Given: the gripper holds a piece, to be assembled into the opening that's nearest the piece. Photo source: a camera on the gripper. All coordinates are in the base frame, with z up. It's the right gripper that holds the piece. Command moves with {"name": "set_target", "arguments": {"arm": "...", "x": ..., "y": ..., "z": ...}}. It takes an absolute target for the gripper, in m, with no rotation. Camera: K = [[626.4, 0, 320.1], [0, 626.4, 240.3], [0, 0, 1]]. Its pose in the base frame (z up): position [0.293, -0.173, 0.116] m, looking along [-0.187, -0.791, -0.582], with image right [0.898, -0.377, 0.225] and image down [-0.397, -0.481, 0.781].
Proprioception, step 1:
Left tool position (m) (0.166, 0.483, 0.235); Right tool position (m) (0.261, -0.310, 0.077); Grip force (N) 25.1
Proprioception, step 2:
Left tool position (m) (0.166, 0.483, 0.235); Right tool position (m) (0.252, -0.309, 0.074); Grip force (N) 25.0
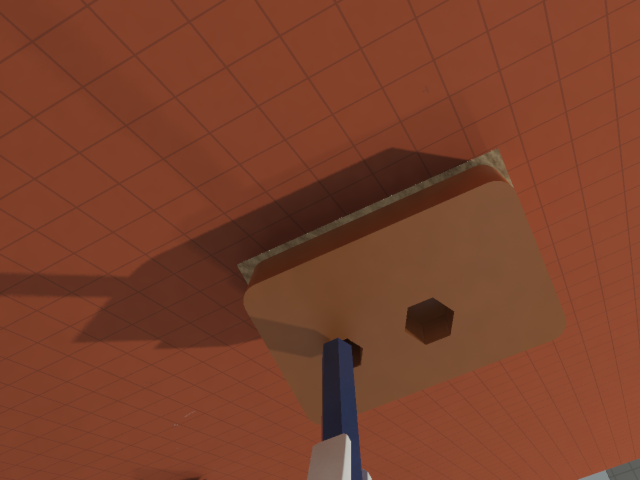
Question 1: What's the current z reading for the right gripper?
0.074
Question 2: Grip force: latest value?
25.0 N
